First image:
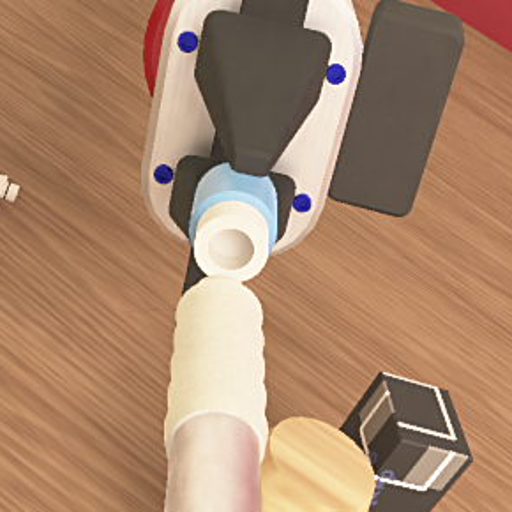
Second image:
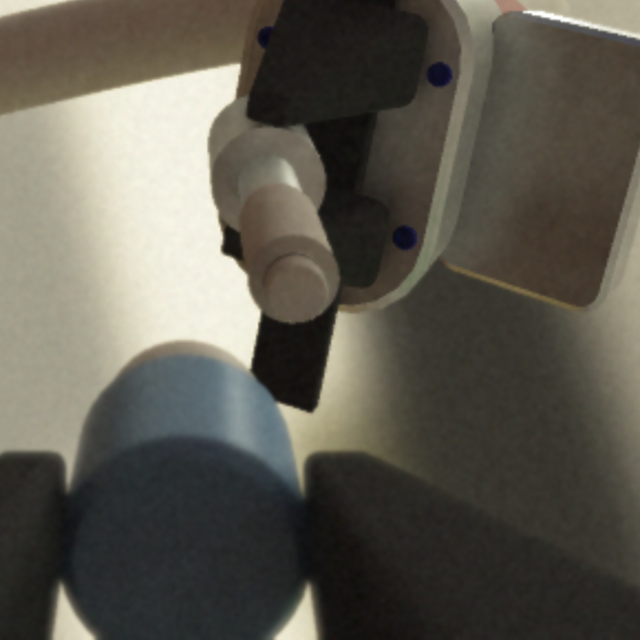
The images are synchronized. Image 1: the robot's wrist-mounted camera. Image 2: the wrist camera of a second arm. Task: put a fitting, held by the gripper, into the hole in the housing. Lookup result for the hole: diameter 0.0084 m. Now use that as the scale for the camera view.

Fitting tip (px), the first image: (219, 296)
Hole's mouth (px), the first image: (231, 249)
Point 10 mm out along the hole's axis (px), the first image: (228, 274)
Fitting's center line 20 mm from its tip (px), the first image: (217, 377)
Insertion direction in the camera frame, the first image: [0.04, -0.49, 0.87]
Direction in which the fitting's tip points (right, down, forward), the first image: [0.00, -0.49, 0.87]
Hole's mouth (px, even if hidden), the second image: (185, 417)
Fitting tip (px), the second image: (297, 294)
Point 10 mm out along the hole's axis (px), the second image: (185, 374)
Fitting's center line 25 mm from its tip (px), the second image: (281, 234)
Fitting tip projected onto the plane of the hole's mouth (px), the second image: (344, 445)
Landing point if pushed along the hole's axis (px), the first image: (232, 179)
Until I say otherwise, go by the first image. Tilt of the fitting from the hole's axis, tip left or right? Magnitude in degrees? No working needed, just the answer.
2 degrees left
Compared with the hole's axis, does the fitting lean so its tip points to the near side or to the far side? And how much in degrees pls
0 degrees
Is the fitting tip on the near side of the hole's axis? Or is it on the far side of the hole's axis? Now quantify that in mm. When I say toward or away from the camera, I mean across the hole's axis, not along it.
14 mm to the near side
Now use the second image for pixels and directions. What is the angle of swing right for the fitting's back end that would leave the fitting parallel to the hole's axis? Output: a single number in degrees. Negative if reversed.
0
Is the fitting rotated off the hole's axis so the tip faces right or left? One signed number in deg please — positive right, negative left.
0
